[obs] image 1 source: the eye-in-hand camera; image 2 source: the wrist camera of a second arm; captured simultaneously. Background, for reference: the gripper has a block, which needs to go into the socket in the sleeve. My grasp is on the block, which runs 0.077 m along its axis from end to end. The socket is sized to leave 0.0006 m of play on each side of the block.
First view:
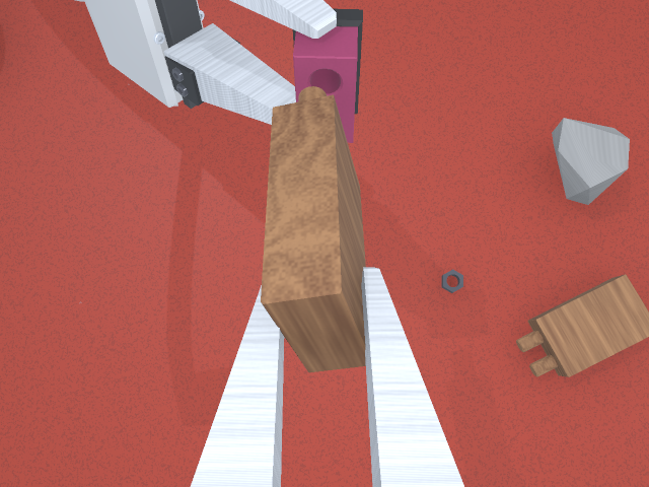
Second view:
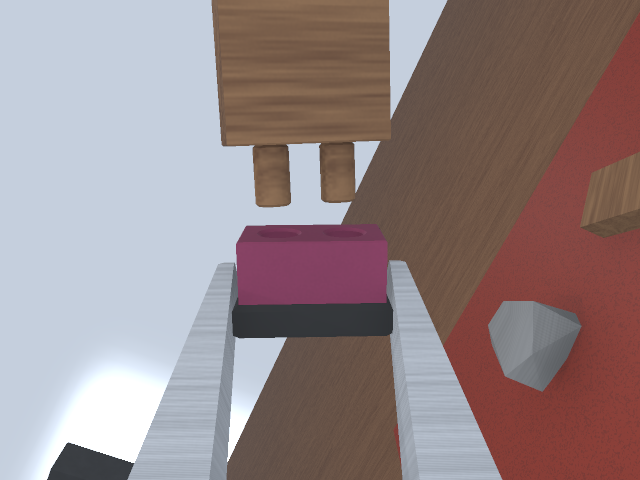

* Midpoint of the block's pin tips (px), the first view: x=319, y=117
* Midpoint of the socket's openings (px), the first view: x=325, y=103
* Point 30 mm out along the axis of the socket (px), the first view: x=321, y=172
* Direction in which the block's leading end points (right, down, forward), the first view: [-0.02, -0.81, 0.59]
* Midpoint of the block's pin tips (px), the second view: x=306, y=203
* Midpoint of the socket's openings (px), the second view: x=311, y=232
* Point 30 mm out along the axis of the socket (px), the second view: x=310, y=110
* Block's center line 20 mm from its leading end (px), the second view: x=303, y=120
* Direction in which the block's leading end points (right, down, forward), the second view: [0.04, 0.98, 0.18]
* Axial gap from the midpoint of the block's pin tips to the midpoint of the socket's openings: 7.8 mm
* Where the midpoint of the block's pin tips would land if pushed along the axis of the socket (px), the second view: x=307, y=234
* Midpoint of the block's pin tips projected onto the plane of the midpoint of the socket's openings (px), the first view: x=320, y=100
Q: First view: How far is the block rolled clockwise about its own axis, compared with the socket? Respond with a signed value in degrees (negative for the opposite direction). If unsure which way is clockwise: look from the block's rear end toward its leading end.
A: -13
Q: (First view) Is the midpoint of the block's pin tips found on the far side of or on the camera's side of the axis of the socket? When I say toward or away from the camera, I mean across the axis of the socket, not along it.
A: Camera's side
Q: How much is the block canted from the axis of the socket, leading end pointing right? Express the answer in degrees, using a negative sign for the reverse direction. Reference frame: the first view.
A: -3
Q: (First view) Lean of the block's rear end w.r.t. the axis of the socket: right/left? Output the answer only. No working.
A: Right
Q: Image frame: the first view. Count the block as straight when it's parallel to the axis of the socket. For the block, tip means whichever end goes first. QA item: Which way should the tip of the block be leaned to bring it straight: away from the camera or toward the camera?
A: The tip should be leaned 2° toward the camera.
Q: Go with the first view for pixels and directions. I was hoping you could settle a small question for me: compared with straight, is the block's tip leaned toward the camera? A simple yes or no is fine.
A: No
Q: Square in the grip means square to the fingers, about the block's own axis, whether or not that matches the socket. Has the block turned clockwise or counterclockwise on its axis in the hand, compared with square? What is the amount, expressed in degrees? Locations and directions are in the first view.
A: 13° counterclockwise
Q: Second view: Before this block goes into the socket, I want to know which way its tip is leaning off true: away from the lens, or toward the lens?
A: Toward the lens
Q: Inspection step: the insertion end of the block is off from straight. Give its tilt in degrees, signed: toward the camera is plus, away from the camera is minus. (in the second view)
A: 3°
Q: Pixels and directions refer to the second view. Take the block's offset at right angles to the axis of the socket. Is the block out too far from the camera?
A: No
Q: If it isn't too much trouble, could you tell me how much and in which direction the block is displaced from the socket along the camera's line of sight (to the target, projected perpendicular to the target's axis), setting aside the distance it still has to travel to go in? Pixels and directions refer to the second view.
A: 1.6 mm toward the camera
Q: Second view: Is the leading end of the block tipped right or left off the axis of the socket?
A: Right
